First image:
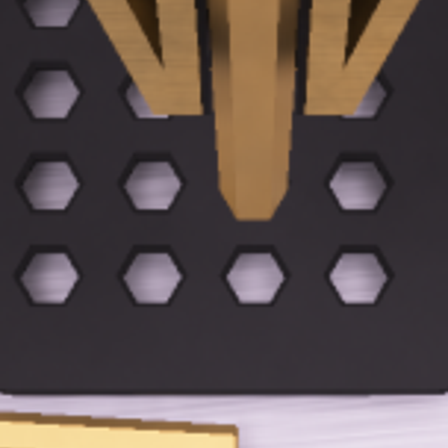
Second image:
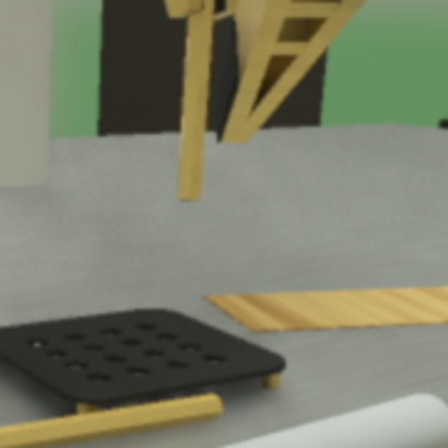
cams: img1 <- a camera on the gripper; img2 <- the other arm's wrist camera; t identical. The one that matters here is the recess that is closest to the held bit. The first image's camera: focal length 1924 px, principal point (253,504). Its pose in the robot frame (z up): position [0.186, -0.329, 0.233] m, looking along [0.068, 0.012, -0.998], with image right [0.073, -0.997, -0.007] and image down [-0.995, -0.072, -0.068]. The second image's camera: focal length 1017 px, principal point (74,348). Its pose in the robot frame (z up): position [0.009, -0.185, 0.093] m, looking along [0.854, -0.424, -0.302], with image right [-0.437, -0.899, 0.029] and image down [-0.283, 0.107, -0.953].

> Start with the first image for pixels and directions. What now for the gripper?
It's lined up and straight, so guide it straight in.
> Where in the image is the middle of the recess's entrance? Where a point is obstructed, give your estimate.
(255,275)
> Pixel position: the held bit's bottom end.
(253,191)
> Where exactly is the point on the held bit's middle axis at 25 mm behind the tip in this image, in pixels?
(253,121)
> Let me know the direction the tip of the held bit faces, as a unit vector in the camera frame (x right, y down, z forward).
[0.00, 0.07, 1.00]
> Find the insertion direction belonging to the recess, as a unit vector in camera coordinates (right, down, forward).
[0.01, 0.07, 1.00]
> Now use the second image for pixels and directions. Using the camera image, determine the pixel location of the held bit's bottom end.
(188,199)
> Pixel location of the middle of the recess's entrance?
(177,363)
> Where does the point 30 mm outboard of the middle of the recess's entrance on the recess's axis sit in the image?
(184,253)
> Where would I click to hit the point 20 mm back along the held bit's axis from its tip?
(193,118)
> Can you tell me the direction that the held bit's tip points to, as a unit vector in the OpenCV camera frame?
[-0.03, 0.95, 0.30]
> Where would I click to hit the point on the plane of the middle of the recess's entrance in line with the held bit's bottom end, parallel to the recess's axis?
(178,363)
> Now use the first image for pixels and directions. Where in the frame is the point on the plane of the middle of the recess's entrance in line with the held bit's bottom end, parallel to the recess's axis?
(256,277)
